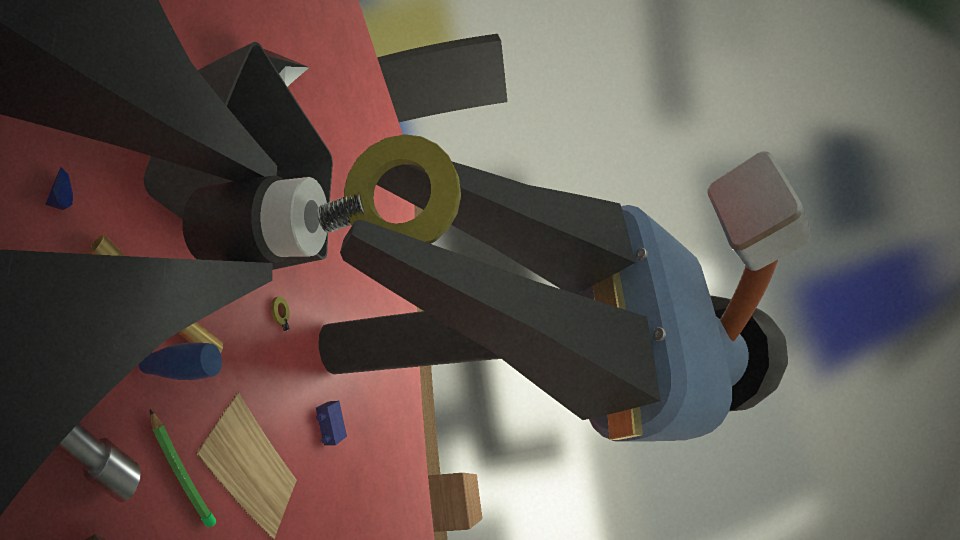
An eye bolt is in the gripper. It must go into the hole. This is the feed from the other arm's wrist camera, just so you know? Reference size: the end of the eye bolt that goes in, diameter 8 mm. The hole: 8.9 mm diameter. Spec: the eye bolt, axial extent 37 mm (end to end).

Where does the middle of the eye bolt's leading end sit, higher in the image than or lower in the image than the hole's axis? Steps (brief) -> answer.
Tip at (323, 219), hole at (312, 216)
Gap along the axis ≈ 3.1 mm
Pushed straight in, it lands at (313, 220)
Its miss has a component of 3.6 px toward the bottom of the picture
Scale that way ≈ 3.74 px/mm
Offset = 3.6 / 3.74 = 1.0 mm
=> Lower
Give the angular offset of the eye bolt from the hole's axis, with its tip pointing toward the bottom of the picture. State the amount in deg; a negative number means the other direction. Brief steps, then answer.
Tip at (323, 219)
30 mm back along its center line: (429, 183)
If it were straight, that would be at (433, 214)
The difference has a component of 31.9 px toward the top of the picture
At about 4.0 px/mm, that's 31.9 / 4.0 = 8.0 mm
Its tail end leans asin(8.0 / 30) = 15° that way, so its tip points toward the bottom of the picture
=> 15
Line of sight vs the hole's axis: 62°
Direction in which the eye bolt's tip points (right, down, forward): [-0.96, 0.28, 0.05]
